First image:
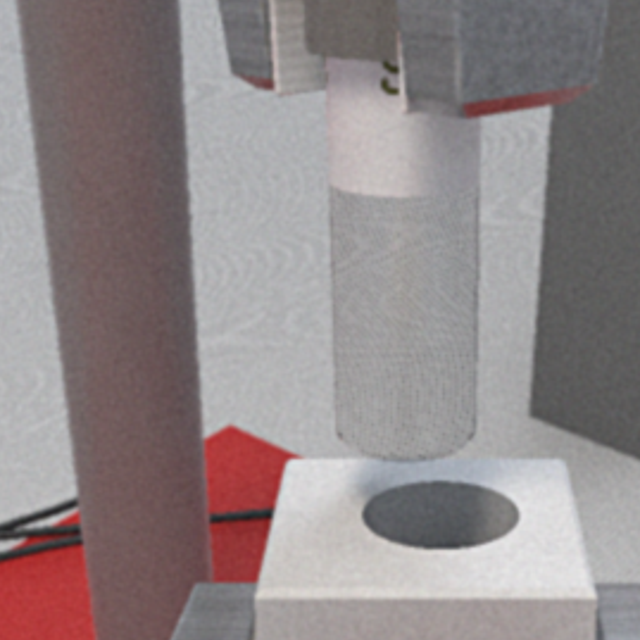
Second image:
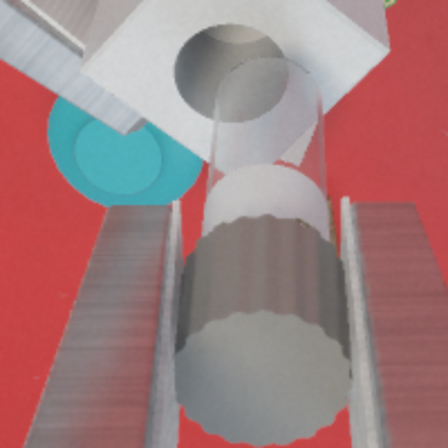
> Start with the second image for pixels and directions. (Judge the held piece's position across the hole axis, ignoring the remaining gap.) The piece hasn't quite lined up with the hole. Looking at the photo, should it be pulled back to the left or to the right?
It should be pulled back to the left.
